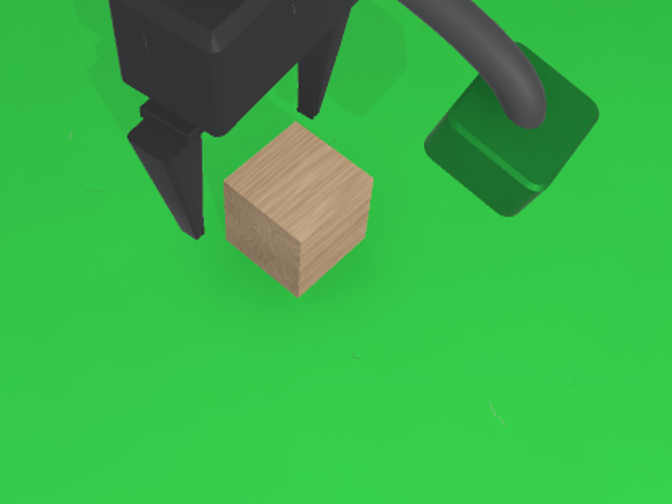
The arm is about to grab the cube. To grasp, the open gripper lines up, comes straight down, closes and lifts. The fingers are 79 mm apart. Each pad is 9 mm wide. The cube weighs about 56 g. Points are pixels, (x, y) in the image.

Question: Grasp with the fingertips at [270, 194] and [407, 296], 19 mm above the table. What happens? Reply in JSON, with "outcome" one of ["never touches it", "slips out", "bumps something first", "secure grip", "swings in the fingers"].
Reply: {"outcome": "bumps something first"}
